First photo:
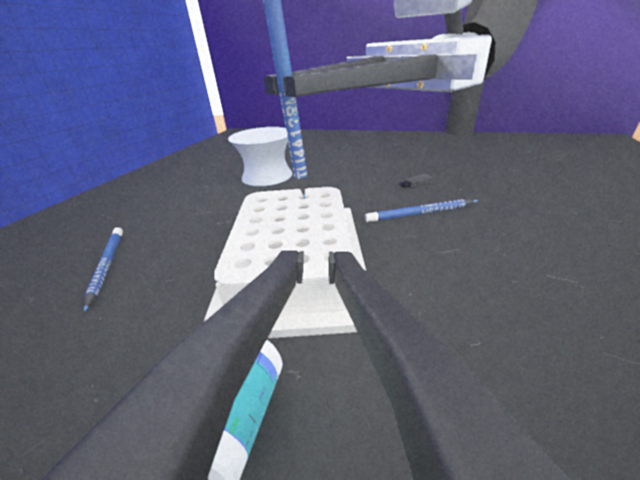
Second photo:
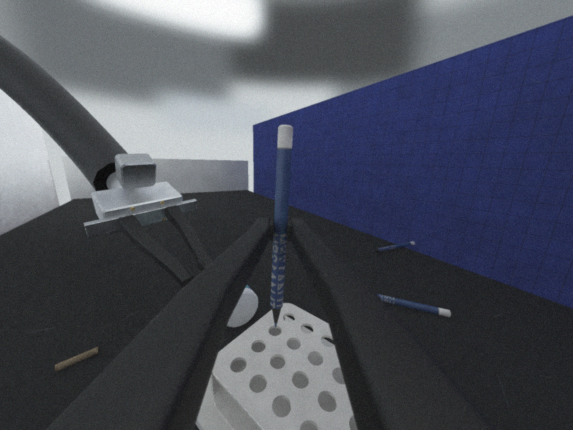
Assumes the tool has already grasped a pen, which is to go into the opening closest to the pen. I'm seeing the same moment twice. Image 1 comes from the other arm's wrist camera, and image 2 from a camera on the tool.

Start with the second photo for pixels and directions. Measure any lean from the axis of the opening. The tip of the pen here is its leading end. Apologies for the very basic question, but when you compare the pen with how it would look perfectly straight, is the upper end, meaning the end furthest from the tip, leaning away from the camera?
Yes
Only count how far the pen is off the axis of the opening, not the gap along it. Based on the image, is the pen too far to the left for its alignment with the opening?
Yes
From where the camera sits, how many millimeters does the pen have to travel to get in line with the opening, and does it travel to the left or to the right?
2.3 mm, to the right
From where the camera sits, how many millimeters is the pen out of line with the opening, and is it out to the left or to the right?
2.3 mm, to the left
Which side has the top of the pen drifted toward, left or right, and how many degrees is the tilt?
Right, 2°
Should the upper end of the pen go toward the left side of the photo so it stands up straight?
Yes
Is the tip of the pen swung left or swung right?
It's swung left.
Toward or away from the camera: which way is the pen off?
Toward the camera
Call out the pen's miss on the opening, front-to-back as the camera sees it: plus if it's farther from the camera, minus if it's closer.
-5.1 mm
